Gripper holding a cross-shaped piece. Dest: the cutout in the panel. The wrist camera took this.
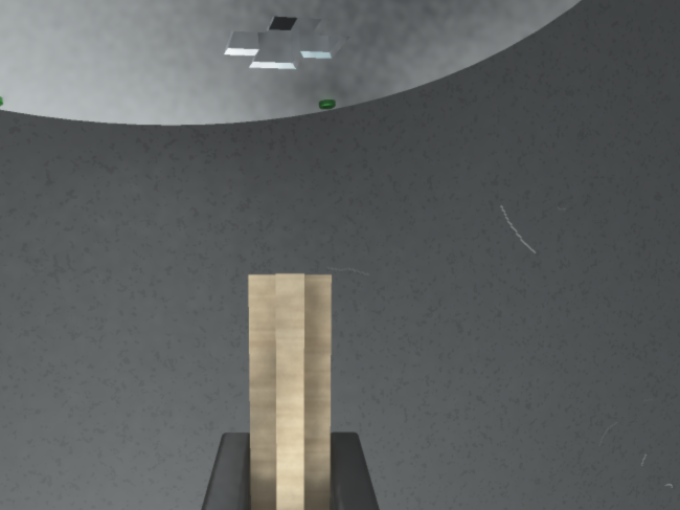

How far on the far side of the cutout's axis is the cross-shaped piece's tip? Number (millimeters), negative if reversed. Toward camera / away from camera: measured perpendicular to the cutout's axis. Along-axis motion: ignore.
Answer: +8.6
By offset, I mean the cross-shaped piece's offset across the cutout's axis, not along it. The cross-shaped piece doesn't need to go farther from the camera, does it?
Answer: No, it doesn't.
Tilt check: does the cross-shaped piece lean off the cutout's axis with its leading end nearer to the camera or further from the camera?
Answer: further
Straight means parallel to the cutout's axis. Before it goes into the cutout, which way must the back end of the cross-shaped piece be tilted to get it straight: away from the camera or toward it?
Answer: The back end must be tilted 5° away from the camera.
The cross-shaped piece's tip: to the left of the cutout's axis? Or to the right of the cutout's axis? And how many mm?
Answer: left, 2.2 mm
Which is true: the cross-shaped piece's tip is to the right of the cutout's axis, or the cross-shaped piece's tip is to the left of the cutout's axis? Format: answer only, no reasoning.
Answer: left
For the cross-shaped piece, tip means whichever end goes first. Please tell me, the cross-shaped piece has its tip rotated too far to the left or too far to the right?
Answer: Too far to the right.
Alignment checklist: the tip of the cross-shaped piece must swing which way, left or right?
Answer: left
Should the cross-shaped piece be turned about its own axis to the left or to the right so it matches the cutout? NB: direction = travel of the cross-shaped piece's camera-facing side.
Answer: right
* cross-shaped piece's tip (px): (289, 275)
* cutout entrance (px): (285, 45)
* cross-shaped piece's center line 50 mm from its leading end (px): (290, 490)
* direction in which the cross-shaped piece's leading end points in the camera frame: [0.00, -0.99, -0.11]
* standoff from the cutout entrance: 43.4 mm
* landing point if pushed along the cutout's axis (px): (275, 64)
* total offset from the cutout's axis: 8.9 mm
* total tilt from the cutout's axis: 6°
